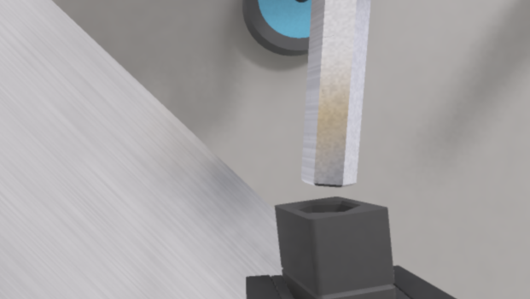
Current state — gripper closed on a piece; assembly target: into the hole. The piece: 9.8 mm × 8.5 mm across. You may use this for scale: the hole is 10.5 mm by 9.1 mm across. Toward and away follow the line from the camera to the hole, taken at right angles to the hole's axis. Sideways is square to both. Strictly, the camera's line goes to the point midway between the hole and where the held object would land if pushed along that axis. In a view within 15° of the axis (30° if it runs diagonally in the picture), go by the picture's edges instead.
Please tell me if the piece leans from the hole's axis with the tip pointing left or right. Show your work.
Tip at (327, 183)
30 mm back along its center line: (338, 24)
If it were straight, that would be at (311, 29)
The difference has a component of 27.1 px right
At about 5.96 px/mm, that's 27.1 / 5.96 = 4.5 mm
Its back end leans asin(4.5 / 30) = 9° that way, so its tip points left
So: left
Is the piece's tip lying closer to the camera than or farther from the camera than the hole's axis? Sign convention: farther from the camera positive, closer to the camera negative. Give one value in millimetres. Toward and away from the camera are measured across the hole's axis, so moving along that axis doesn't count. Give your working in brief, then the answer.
Tip at (327, 183), hole at (325, 206)
Gap along the axis ≈ 3.6 mm
Pushed straight in, it lands at (329, 201)
Its miss has a component of 4.5 px farther from the camera
Scale that way ≈ 1.03 px/mm
Offset = 4.5 / 1.03 = 4.4 mm
So: 4.4
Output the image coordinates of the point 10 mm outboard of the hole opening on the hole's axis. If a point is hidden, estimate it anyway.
(319, 153)
